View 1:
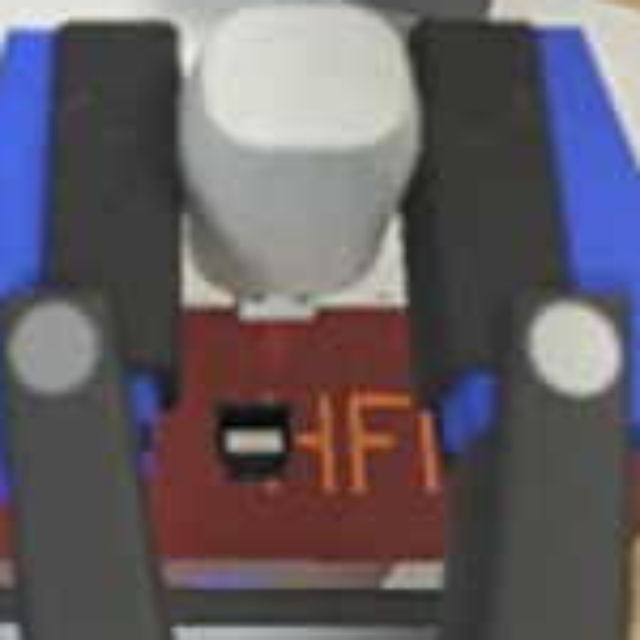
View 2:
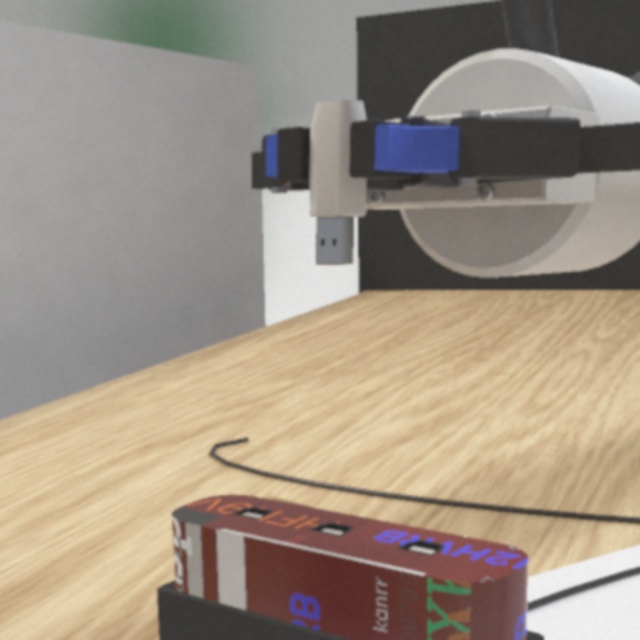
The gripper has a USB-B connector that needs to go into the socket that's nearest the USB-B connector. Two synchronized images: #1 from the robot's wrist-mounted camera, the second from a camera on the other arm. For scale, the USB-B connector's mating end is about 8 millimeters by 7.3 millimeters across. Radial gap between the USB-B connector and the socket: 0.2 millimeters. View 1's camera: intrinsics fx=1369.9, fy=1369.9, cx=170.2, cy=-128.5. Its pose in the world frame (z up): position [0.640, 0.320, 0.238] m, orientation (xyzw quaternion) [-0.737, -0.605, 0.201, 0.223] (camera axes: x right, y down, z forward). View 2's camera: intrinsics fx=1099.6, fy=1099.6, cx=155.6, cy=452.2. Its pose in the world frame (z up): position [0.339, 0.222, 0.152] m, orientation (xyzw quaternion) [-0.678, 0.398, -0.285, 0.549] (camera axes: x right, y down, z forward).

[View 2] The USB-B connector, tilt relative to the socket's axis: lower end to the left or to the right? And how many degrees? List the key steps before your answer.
Lower end at (336, 264)
30 mm back along its center line: (338, 143)
If it were straight, that would be at (335, 143)
The difference has a component of 3.7 px to the right
At about 4.06 px/mm, that's 3.7 / 4.06 = 0.9 mm
Its upper end leans asin(0.9 / 30) = 2° that way, so its lower end points to the left
=> 2 degrees left
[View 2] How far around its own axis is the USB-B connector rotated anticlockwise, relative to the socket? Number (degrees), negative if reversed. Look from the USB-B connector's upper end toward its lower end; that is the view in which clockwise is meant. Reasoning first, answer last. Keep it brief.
Across its lower end, its midline runs from (323, 264) to (349, 264)
Matched to the socket, that would run from (323, 264) to (349, 264)
So it's rolled about 0°
=> 0
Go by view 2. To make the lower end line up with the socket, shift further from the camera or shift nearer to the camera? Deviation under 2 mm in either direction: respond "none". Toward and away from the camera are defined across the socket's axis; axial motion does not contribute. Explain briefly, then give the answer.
View 2: lower end at (336, 264), socket at (333, 528)
View 1: lower end at (274, 271), socket at (254, 440)
Let g be the gap along the axis, d the offset away from view 2's camera, and s the offset to the right in view 2
s ≈ 1.6 mm
In view 2 it looks 67.5 mm out along the axis: 0.95 g + 0.31 d = 67.5
In view 1 it looks 12.6 mm out along the axis: 0.22 g - 0.73 d - 0.65 s = 12.6
Solving: g = 70.2 mm, d = 2.5 mm
=> Nearer
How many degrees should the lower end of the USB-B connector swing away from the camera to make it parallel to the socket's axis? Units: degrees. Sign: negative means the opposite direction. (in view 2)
3
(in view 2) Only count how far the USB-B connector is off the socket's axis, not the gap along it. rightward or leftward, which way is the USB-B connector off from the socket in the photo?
rightward
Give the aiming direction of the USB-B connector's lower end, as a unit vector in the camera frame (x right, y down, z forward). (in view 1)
[0.02, 0.52, 0.85]
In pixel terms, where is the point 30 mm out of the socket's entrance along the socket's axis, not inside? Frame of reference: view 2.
(331, 420)
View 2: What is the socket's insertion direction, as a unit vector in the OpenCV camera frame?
[0.05, 0.97, 0.24]
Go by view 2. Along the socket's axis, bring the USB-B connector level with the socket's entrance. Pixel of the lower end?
(339, 526)
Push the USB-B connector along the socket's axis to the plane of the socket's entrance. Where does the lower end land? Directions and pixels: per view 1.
(253, 463)
